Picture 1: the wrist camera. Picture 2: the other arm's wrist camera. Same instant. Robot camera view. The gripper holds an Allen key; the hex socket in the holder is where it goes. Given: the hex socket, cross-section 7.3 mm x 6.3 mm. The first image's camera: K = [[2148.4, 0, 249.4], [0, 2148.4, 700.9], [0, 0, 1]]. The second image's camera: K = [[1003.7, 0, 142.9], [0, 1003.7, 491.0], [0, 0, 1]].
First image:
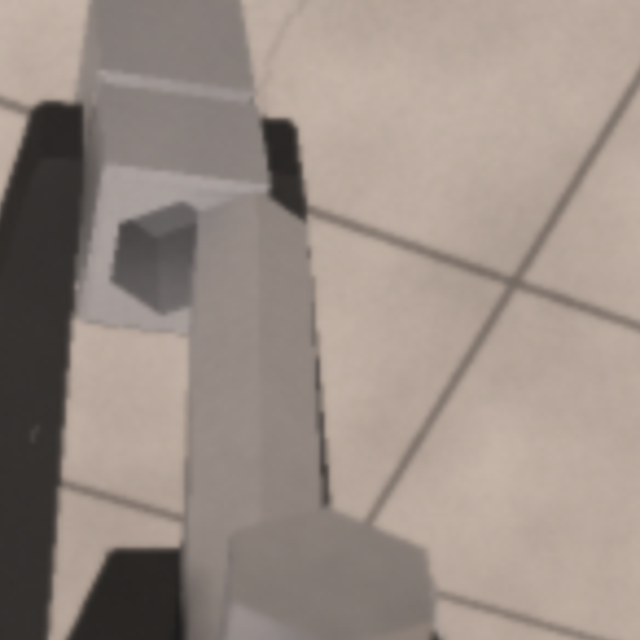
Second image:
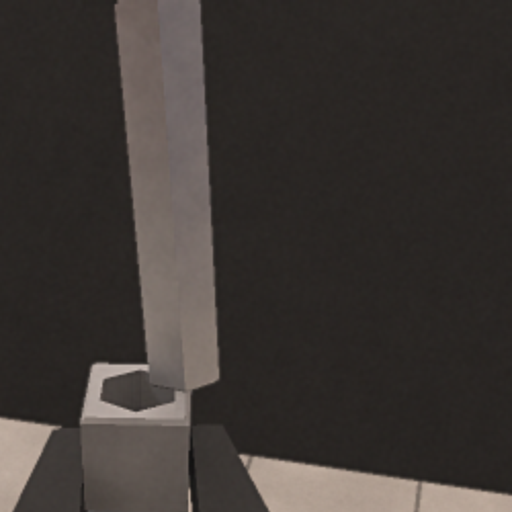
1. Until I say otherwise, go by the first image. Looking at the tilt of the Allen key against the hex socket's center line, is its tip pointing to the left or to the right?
right

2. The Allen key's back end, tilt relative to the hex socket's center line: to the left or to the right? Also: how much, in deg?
left, 3.8°

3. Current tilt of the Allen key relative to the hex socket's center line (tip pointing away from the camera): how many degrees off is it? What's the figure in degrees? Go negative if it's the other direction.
+3.3

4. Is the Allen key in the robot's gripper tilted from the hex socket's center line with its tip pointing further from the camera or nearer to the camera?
further

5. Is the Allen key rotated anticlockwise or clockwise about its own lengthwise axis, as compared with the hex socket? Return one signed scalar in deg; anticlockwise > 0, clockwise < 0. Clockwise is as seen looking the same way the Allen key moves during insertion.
+4.0
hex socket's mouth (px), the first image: [172, 259]
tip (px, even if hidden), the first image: [249, 243]
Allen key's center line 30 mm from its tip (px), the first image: [252, 590]
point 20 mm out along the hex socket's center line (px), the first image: [193, 490]
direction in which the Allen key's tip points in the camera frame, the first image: [0.00, -0.65, 0.76]
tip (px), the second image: [183, 376]
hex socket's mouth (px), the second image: [138, 390]
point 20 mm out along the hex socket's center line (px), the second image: [134, 152]
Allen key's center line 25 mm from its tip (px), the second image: [161, 67]
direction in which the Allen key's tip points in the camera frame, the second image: [0.09, 0.83, 0.55]
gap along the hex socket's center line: 0.4 mm
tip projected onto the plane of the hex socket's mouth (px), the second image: [183, 380]
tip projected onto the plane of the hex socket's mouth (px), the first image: [248, 239]

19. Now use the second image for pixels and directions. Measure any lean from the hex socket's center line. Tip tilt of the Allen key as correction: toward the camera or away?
As correction, the tip should be tilted 2.3° away from the camera.

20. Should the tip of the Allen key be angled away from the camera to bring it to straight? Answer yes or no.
yes
